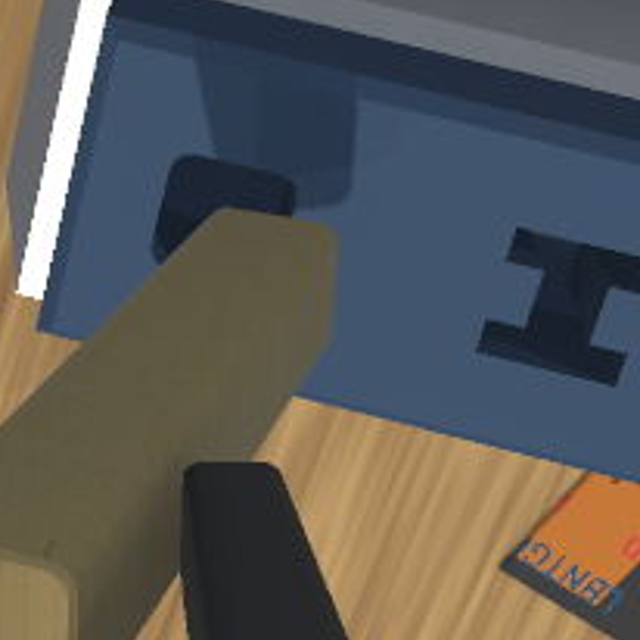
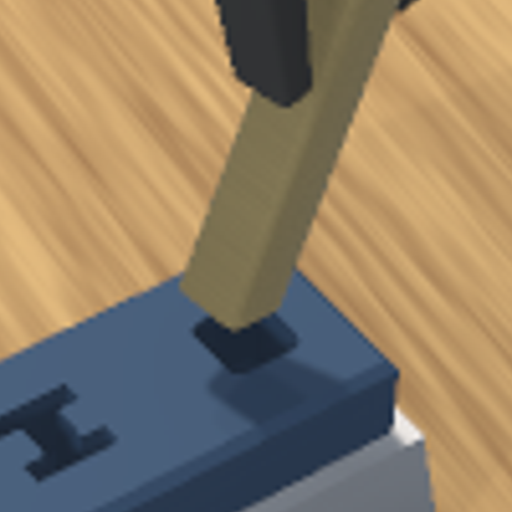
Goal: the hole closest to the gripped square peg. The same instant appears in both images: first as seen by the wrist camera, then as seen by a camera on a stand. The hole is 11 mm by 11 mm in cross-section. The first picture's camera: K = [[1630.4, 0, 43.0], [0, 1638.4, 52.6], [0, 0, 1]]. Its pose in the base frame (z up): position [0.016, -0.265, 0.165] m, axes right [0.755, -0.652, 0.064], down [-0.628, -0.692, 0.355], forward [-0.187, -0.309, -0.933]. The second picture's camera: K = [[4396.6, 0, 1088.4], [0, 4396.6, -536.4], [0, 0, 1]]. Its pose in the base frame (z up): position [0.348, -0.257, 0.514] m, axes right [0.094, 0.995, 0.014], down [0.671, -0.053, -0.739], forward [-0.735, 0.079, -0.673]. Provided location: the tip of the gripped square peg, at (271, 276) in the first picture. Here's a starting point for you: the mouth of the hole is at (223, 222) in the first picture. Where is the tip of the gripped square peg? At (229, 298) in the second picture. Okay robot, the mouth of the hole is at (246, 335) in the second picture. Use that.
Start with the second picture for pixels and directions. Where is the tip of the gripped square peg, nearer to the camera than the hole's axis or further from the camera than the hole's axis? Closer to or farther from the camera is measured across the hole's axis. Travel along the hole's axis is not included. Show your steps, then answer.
The second picture: tip at (229, 298), hole at (246, 335)
The first picture: tip at (271, 276), hole at (223, 222)
Let g be the gap along the axis, d the offset away from the second picture's camera, and s the offset to the right in the second picture
s ≈ -2.6 mm
In the second picture it looks 4.6 mm out along the axis: 0.7 g + 0.72 d = 4.6
In the first picture it looks 4.1 mm across the axis (right is positive): -0.73 d - 0.68 s = 4.1
Solving: g = 9.9 mm, d = -3.2 mm
Answer: Nearer
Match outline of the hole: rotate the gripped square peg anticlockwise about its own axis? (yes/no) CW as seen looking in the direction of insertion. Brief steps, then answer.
Across its tip, its midline runs from (200, 275) to (258, 321)
Matched to the hole, that would run from (205, 273) to (252, 323)
So it's rolled about 11° anticlockwise
Answer: No
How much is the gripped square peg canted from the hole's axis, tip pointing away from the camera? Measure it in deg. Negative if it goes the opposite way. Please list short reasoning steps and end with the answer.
If it were straight, the gripped square peg would be seen about 45° from end-on
It's seen about 55° from end-on
Its back end leans 55 - 45 = 10° further from the camera, so its tip points nearer to the camera
Answer: -10
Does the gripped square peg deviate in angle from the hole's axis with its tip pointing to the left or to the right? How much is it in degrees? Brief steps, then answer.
Tip at (229, 298)
30 mm back along its center line: (300, 111)
If it were straight, that would be at (243, 126)
The difference has a component of 56.0 px to the right
At about 8.1 px/mm, that's 56.0 / 8.1 = 6.9 mm
Its back end leans asin(6.9 / 30) = 13° that way, so its tip points to the left
Answer: 13 degrees left
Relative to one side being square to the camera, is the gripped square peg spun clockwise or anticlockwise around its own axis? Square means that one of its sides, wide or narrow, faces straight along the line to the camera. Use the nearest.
Clockwise
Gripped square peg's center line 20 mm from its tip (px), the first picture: (190, 376)
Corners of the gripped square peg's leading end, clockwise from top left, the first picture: (211, 203), (341, 224), (331, 350), (204, 326)
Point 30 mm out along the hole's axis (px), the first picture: (205, 406)
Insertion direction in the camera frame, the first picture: [0.14, -0.31, 0.94]
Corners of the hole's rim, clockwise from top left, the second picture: (186, 327), (256, 293), (305, 343), (235, 379)
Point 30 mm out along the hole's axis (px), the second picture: (260, 167)
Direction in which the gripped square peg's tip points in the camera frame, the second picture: [-0.37, 0.85, 0.37]
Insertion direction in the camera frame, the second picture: [-0.17, 0.82, 0.55]
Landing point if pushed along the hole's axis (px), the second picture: (224, 353)
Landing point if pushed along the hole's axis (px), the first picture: (272, 224)
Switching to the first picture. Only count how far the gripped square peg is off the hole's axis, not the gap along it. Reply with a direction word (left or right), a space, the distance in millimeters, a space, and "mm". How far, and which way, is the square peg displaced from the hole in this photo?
right 4.1 mm
